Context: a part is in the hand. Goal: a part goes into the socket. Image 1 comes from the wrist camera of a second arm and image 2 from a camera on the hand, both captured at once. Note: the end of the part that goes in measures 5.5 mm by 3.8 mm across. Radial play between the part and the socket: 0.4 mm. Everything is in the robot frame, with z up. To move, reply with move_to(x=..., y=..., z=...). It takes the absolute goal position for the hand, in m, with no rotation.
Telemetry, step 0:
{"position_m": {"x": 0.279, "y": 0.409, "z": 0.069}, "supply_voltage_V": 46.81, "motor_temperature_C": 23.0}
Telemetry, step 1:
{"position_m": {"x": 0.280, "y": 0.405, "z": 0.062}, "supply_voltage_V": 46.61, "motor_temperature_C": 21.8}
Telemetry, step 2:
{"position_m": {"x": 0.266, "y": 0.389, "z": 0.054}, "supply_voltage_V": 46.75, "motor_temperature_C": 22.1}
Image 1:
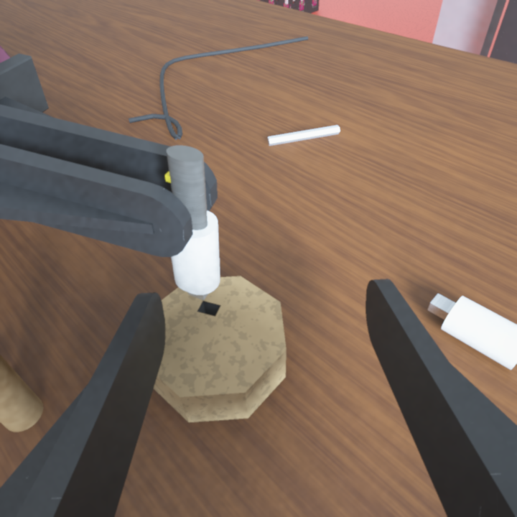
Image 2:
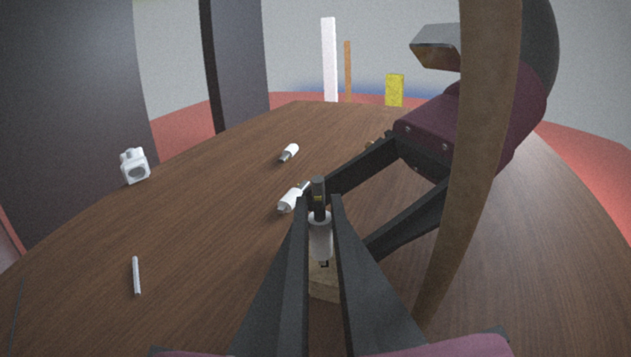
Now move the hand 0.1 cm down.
move_to(x=0.266, y=0.389, z=0.053)

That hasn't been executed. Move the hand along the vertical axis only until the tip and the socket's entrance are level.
move_to(x=0.266, y=0.389, z=0.049)
